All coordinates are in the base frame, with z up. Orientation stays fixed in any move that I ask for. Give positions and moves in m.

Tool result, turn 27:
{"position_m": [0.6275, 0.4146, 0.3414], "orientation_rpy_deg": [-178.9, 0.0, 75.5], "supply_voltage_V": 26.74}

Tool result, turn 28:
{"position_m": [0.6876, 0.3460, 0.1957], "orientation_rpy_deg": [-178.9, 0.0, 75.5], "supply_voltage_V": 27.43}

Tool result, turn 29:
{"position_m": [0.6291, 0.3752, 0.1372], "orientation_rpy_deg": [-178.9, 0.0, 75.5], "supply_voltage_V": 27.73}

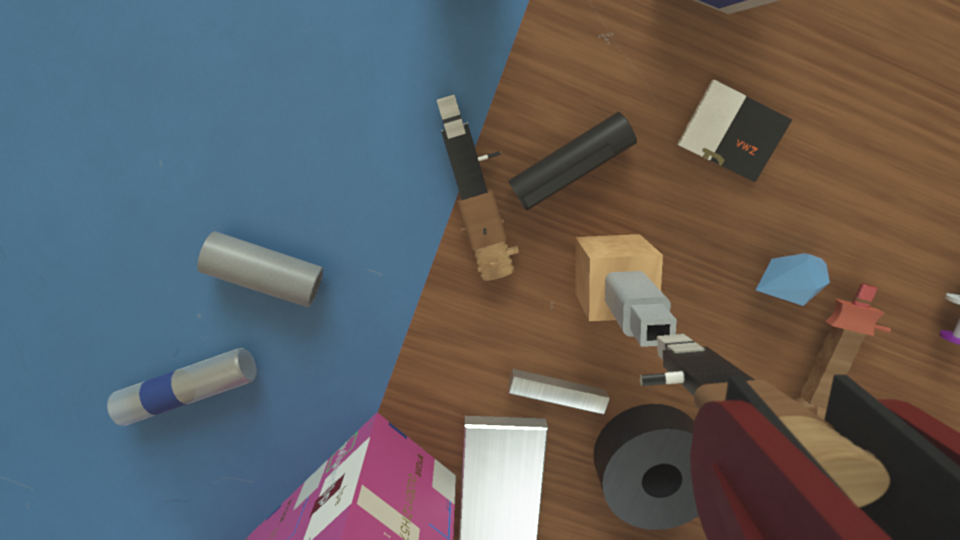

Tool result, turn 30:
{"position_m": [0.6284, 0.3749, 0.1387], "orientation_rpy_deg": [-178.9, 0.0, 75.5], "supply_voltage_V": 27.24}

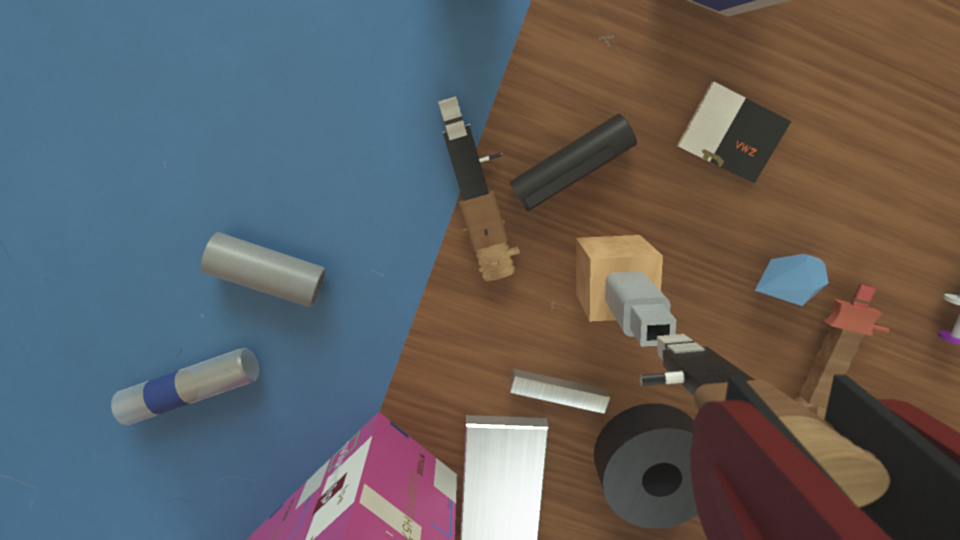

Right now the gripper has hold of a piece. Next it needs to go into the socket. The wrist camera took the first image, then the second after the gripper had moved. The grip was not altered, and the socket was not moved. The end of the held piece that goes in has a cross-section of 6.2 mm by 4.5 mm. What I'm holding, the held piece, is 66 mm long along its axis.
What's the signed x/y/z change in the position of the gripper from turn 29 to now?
[-0.0007, -0.0003, 0.0015]
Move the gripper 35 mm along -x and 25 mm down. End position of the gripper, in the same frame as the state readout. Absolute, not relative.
[0.5934, 0.3749, 0.1137]
